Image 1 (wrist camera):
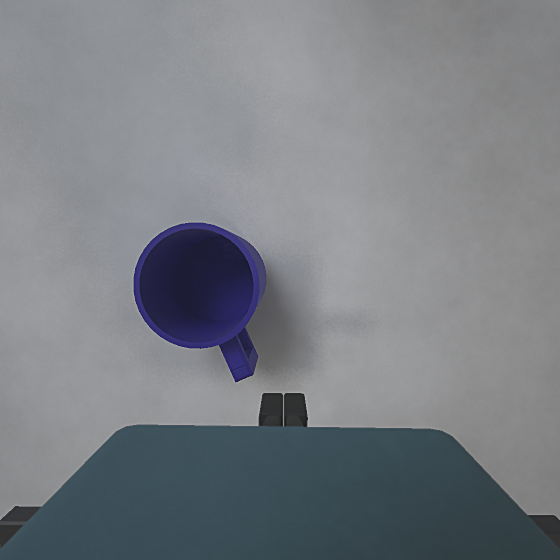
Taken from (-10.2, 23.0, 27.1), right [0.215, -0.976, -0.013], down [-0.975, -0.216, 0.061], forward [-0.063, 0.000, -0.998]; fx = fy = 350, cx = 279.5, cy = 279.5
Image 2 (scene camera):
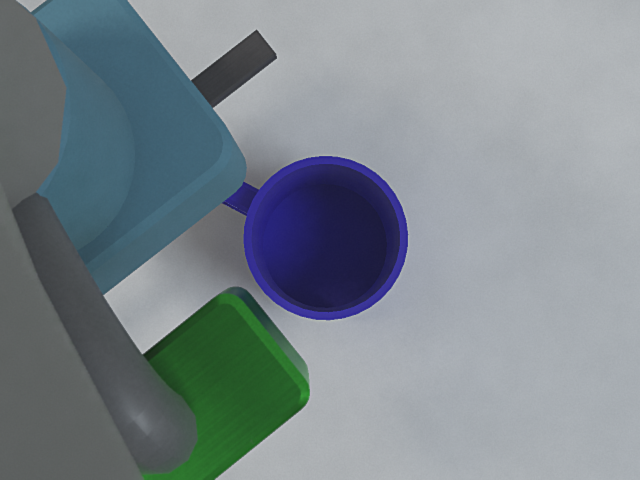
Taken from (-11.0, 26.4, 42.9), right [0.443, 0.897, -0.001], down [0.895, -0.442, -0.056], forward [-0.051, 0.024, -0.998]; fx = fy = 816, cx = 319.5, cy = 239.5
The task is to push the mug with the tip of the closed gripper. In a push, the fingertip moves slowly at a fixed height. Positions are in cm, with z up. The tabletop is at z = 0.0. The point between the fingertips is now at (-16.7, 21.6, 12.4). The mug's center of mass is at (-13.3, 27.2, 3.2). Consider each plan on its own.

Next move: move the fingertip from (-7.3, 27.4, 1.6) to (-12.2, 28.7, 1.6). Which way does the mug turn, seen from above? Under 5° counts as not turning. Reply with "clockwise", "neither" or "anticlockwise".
anticlockwise

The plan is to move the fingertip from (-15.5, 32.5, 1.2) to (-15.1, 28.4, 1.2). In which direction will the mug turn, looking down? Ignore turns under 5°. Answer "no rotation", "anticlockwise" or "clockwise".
anticlockwise

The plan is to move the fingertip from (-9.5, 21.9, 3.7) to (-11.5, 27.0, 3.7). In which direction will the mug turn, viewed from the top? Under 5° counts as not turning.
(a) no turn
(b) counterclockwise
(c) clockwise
b
